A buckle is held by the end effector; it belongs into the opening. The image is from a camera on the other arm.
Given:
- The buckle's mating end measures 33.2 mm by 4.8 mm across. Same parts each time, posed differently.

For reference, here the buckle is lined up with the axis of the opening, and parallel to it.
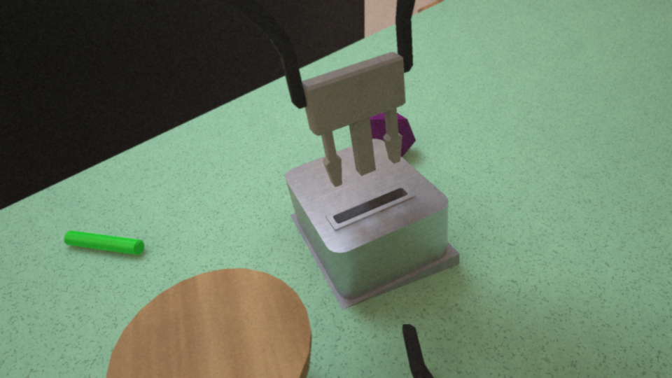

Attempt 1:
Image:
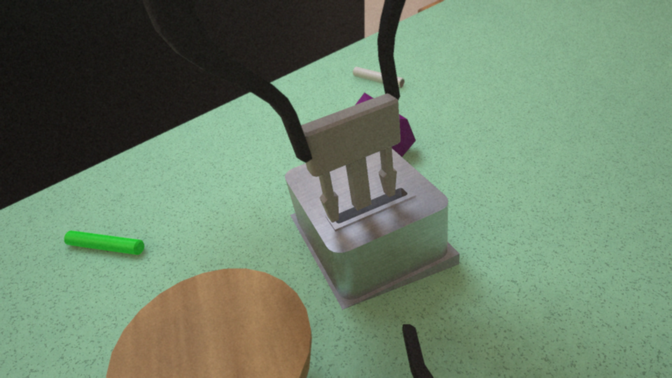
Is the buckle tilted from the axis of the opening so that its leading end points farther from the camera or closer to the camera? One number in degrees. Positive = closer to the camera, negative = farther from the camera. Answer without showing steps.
-1

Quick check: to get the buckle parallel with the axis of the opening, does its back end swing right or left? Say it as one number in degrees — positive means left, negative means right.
1

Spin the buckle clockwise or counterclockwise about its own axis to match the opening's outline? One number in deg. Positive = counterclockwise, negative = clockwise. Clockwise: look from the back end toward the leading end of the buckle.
-2

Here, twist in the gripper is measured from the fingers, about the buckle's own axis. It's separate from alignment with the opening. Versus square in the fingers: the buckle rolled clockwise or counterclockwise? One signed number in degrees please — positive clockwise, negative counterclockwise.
12
